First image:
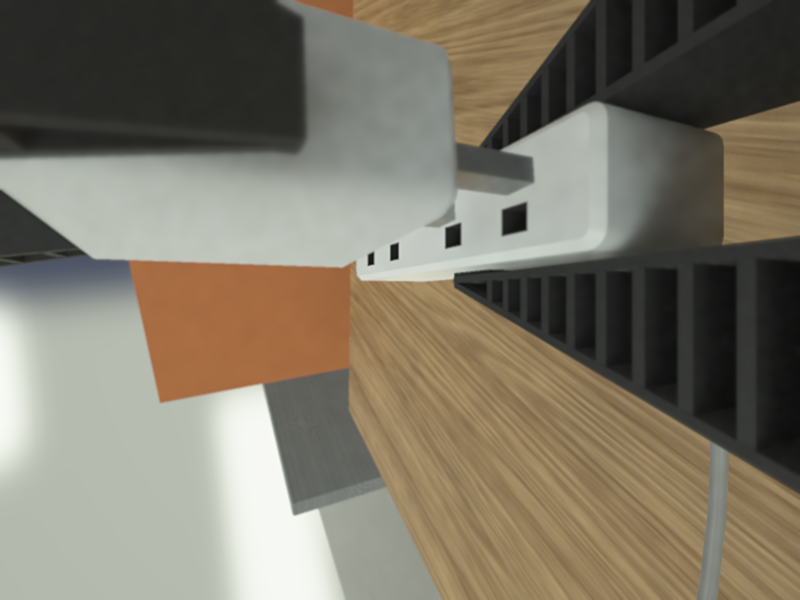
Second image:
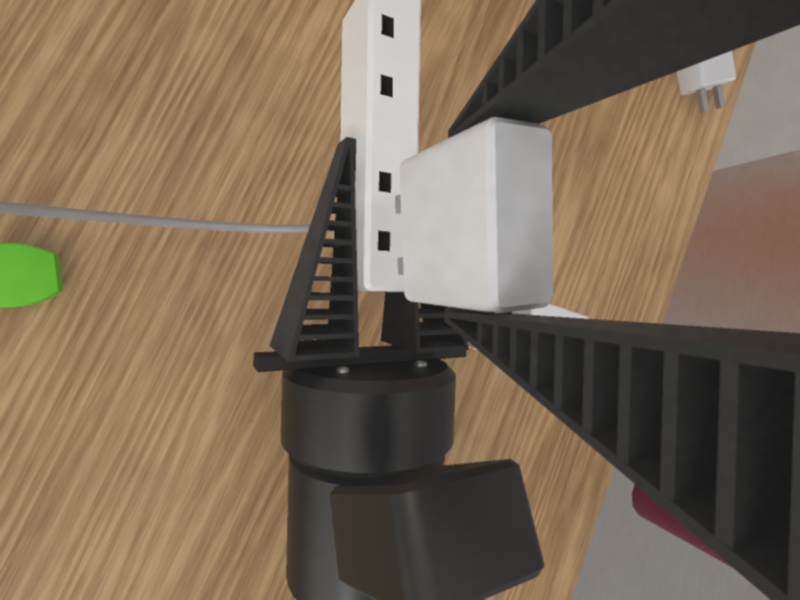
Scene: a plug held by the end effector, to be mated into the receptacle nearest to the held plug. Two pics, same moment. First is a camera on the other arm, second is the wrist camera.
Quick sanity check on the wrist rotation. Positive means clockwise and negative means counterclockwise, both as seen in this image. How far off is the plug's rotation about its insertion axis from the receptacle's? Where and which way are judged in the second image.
-5°
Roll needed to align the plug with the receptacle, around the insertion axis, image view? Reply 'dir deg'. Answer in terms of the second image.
cw 5
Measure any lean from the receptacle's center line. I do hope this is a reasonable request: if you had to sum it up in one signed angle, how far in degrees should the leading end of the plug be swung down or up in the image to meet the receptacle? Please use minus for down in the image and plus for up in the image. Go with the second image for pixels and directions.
-2°
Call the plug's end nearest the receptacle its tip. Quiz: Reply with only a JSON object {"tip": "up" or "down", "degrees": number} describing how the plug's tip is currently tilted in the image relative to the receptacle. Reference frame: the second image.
{"tip": "up", "degrees": 2}
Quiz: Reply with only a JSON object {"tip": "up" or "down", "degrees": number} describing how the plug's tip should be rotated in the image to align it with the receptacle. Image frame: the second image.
{"tip": "down", "degrees": 2}
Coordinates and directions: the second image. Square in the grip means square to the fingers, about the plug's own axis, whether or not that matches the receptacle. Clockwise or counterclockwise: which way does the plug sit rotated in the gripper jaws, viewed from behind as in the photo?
Counterclockwise
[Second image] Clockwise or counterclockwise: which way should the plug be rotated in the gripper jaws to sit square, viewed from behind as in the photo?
Clockwise
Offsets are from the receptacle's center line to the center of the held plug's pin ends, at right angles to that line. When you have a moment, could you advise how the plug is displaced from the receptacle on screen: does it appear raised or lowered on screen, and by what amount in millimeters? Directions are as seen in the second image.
Lowered, 10 mm
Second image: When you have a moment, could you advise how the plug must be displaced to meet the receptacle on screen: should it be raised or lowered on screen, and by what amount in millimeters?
Raised, 10 mm
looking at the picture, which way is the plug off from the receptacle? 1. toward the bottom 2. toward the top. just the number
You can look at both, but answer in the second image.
1
